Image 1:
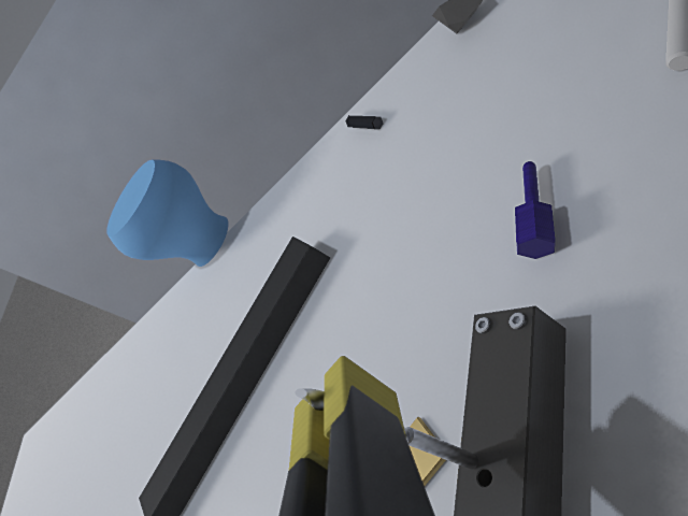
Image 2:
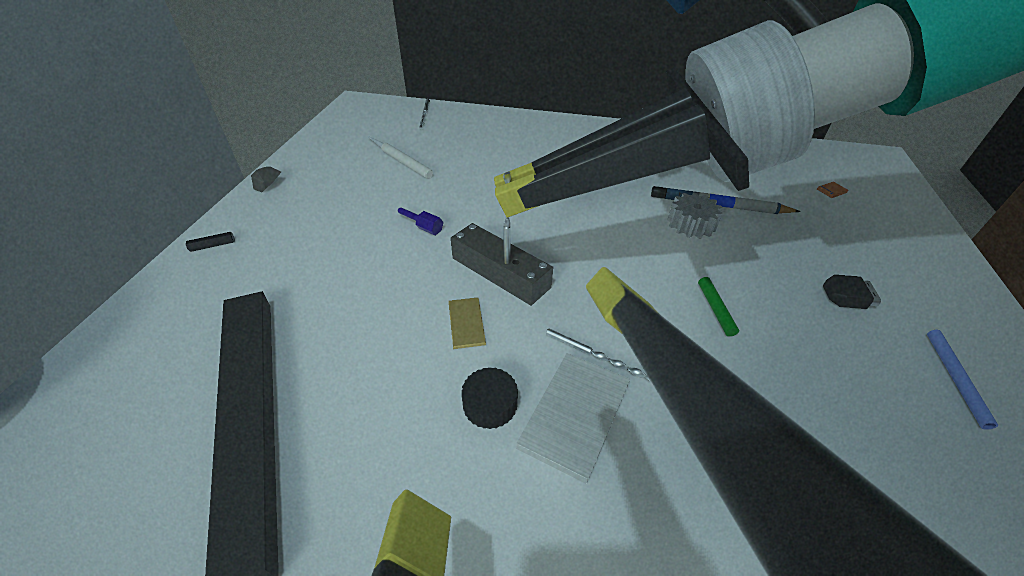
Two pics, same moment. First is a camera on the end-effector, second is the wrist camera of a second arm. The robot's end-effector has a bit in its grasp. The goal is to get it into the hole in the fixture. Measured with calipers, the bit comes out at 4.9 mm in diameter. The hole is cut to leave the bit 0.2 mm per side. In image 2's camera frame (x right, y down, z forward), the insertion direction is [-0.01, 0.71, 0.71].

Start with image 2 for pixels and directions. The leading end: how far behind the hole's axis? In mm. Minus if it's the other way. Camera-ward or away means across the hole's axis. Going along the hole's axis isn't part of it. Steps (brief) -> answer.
Image 2: leading end at (506, 262), hole at (515, 261)
Image 1: leading end at (472, 461), hole at (484, 477)
Let g be the gap along the axis, d the offset away from image 2's camera, and s the offset to the right in image 2
s ≈ -6.5 mm
In image 2 it looks -0.5 mm out along the axis: 0.75 g + 0.67 d + 0.01 s = -0.5
In image 1 it looks 4.7 mm out along the axis: 0.57 g - 0.51 d - 0.65 s = 4.7
Solving: g = 0.1 mm, d = -0.8 mm
So: -0.8
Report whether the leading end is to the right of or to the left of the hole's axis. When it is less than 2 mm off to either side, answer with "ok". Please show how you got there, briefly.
Leading end at (506, 262), hole at (515, 261)
Gap along the axis ≈ 0.2 mm
Pushed straight in, it lands at (506, 262)
Its miss has a component of 9.0 px to the left
Scale that way ≈ 1.38 px/mm
Offset = 9.0 / 1.38 = 6.5 mm
So: left
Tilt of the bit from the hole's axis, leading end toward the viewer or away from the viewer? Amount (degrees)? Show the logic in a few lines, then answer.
If it were straight, the bit would be seen about 48° from end-on
It's seen about 48° from end-on
Its tail end leans 48 - 48 = 0°
So: 0 deg
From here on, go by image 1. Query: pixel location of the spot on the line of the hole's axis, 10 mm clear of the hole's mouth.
(465, 470)
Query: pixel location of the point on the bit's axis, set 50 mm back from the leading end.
(365, 419)
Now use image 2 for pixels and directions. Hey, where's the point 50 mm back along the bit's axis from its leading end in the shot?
(507, 204)
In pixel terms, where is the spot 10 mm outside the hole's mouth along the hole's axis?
(516, 251)
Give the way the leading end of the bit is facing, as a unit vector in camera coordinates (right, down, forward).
[-0.01, 0.71, 0.71]
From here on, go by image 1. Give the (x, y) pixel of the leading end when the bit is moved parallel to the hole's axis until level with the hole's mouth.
(472, 461)
